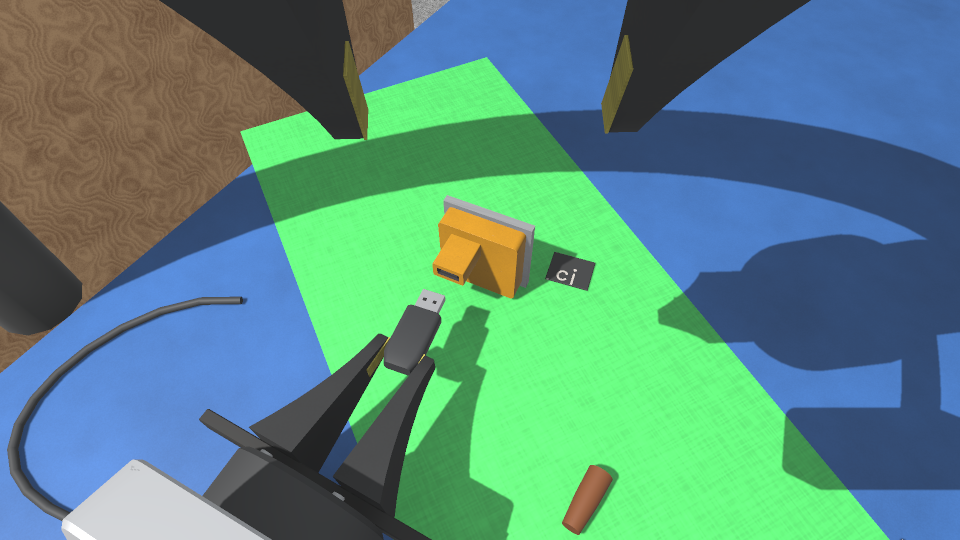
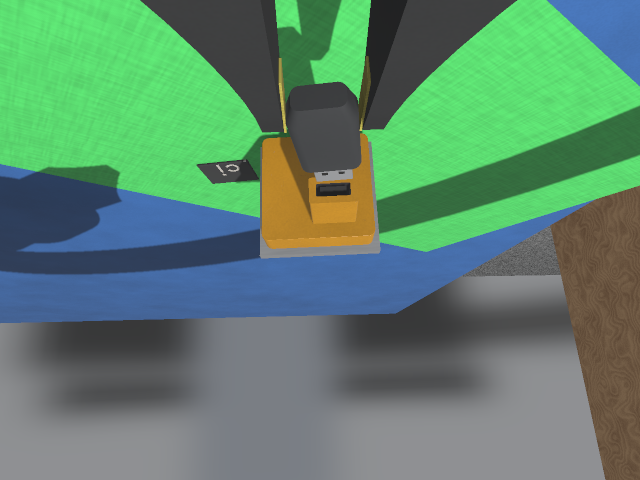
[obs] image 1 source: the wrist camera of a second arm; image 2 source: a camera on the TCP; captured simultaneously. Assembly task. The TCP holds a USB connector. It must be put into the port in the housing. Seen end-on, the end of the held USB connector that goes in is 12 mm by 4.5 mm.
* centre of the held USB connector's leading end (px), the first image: (434, 294)
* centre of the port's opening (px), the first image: (447, 274)
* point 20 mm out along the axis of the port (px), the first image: (429, 304)
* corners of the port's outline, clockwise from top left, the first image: (436, 267), (458, 276), (459, 281), (437, 273)
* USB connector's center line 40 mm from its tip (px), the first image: (400, 361)
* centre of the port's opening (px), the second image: (333, 189)
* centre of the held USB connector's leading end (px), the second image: (334, 174)
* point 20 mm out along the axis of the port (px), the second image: (332, 163)
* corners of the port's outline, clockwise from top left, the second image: (315, 183), (350, 182), (351, 195), (316, 196)
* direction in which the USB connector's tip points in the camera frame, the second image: [0.12, 0.28, 0.95]
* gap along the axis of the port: 14.2 mm
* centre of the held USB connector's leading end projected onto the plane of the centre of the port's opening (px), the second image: (334, 191)
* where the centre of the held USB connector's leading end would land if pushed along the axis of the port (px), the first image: (447, 273)

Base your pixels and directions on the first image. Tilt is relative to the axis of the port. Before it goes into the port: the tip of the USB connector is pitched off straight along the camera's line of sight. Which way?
Away from the lens

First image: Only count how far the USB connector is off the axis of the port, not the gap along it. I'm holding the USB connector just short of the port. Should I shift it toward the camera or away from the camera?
I should shift it away from the camera.

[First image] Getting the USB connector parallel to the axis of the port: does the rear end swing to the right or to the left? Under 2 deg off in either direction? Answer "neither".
left

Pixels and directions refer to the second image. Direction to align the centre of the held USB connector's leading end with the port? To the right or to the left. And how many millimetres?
left, 0.5 mm

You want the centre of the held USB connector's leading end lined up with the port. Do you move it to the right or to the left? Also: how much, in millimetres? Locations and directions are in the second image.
left, 0.5 mm
